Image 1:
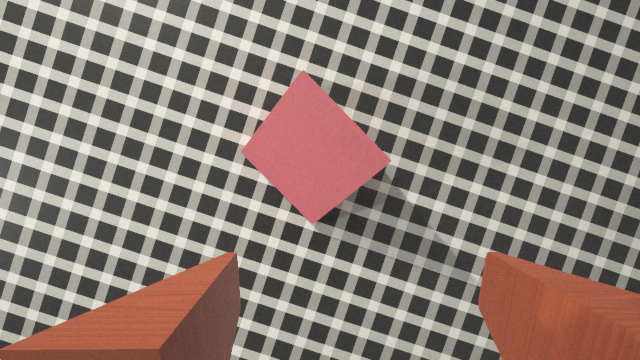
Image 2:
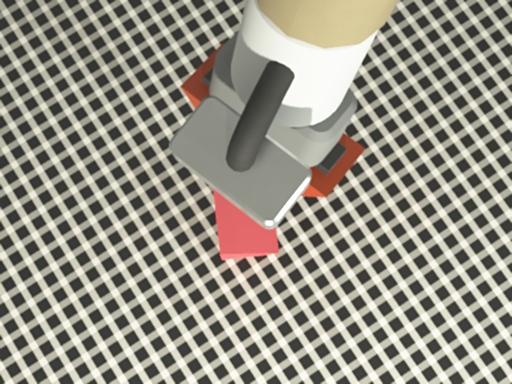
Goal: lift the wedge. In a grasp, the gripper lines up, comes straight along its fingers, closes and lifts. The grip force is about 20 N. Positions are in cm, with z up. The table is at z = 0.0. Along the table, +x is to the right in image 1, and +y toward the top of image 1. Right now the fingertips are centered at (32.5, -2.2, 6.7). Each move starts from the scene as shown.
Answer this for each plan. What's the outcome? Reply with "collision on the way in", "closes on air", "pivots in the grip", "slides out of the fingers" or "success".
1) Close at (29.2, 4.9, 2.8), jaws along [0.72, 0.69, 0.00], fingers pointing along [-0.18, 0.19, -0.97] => closes on air
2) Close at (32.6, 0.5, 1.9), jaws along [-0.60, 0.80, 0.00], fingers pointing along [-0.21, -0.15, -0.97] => collision on the way in
